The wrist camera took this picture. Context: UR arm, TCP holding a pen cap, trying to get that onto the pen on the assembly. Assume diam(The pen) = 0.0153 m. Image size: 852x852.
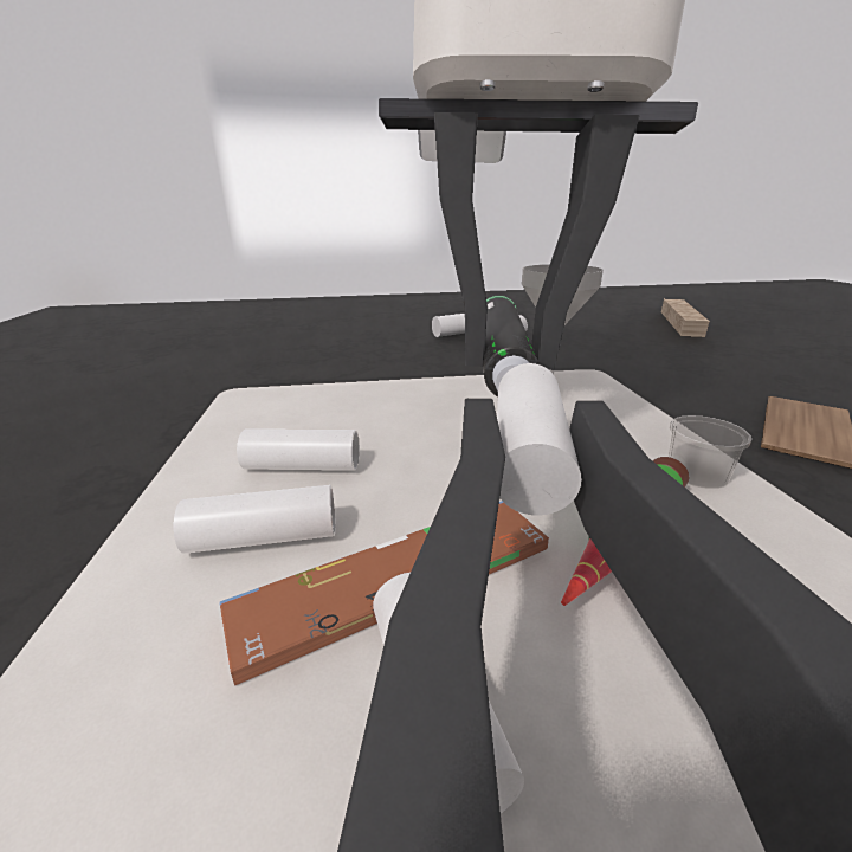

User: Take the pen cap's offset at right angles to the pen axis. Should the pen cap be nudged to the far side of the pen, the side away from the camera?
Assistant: Yes
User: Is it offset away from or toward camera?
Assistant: Toward
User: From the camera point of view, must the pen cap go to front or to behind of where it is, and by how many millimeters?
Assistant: To behind, 3 mm
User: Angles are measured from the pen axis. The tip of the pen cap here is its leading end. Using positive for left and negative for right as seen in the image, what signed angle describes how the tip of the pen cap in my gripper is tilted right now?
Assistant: -4.5°
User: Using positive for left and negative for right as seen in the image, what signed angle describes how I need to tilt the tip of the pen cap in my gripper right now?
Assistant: 4.5°
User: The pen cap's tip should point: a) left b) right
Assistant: a
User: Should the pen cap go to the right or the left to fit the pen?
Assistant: It should go to the left.
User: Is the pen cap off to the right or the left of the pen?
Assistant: It's off to the right.
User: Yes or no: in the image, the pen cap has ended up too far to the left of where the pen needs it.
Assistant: No
